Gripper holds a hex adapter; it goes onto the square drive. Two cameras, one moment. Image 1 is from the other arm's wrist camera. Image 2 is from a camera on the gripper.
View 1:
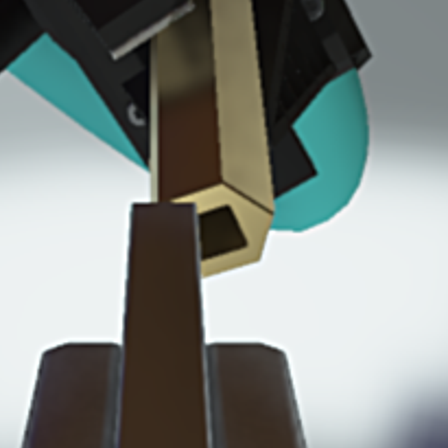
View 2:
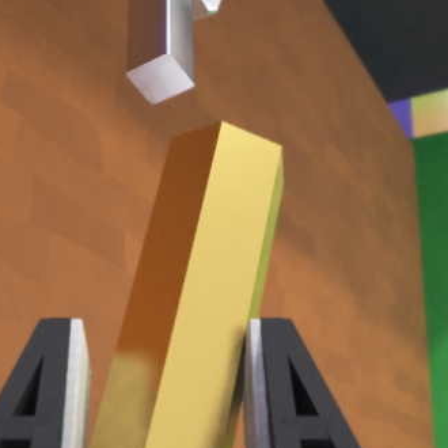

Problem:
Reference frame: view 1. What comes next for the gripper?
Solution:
Tilt the hex adapter's tail end 15° further from the camera, pivoting on its leading end. Turn it 23° anticlockwise, as seen from its tail end. Shift the hex adapter 4.8 mm to the left and 6.5 mm nearer to the camera. Then push it straight on.
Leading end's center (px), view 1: (210, 234)
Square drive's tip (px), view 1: (163, 232)
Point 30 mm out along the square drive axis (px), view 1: (163, 118)
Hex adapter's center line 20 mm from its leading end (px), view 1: (205, 122)
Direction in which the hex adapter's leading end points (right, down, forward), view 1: [-0.02, 0.78, -0.63]
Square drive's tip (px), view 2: (160, 79)
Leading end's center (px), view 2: (229, 157)
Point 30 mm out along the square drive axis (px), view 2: (161, 286)
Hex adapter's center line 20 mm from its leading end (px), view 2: (194, 312)
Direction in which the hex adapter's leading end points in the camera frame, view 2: [0.22, -0.89, 0.40]
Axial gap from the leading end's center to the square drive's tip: 11.7 mm
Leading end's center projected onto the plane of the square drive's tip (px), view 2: (224, 86)
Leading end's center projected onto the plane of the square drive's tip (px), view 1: (215, 288)

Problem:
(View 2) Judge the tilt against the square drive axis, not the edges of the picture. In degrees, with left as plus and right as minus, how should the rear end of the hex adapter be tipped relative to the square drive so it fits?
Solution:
-13°

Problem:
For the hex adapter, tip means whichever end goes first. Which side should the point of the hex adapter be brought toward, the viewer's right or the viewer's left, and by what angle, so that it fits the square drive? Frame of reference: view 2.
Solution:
The viewer's left, 13°
